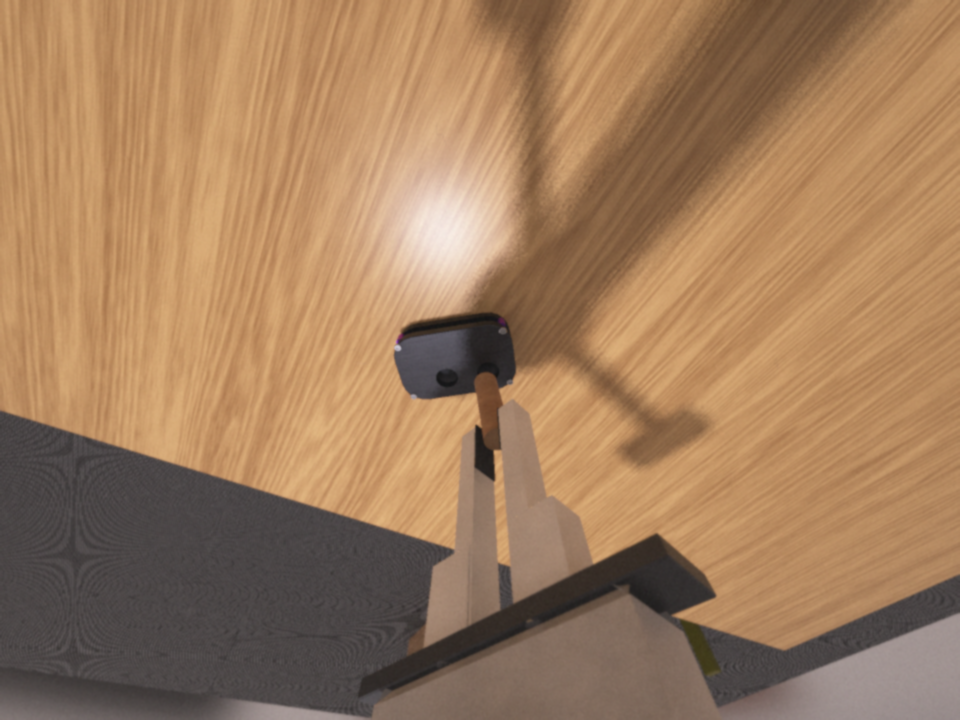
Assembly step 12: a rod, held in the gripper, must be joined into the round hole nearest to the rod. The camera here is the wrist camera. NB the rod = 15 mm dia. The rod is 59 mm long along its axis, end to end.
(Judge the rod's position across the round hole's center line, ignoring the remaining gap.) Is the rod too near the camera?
No
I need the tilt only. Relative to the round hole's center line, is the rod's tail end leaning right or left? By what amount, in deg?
right, 4 degrees
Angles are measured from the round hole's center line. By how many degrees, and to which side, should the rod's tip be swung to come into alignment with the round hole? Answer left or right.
4 degrees, right
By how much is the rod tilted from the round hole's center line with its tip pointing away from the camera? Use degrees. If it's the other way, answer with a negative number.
4
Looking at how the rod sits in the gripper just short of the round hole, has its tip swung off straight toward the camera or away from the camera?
Its tip has swung 4° away from the camera.
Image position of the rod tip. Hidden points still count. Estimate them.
(485,382)
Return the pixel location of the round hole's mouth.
(488,371)
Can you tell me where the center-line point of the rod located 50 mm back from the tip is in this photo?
(495,428)
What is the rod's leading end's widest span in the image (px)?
22 px
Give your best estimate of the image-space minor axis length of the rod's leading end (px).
19 px
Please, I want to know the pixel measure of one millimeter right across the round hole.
1.5
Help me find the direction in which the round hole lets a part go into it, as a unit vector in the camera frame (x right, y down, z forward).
[-0.03, -0.51, 0.86]
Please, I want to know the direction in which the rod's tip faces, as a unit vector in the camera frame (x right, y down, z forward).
[-0.10, -0.44, 0.89]
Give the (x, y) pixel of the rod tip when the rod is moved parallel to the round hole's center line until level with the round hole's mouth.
(485,375)
